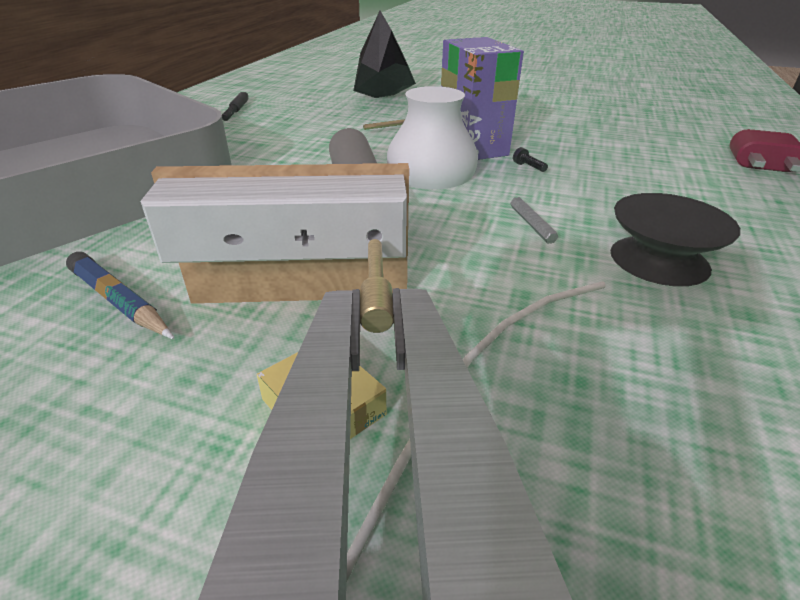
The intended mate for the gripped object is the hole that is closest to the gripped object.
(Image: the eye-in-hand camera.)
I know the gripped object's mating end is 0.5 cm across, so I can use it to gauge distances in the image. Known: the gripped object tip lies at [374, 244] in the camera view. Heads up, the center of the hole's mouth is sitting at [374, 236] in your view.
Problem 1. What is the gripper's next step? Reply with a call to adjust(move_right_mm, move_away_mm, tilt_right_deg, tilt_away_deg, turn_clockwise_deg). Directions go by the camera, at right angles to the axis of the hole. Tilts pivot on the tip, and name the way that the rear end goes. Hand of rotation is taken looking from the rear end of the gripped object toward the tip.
adjust(0.0, 0.1, 0, 0, 0)
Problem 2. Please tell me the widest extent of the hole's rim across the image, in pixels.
15
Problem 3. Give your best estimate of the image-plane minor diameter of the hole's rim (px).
13
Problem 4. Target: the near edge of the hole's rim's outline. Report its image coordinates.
[374, 230]
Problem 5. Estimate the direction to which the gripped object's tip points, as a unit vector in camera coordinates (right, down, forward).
[-0.05, -0.60, 0.80]
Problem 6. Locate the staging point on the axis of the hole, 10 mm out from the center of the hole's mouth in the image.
[375, 250]
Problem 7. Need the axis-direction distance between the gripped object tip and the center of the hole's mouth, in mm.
6
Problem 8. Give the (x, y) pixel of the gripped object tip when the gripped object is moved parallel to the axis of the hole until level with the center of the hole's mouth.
[374, 236]
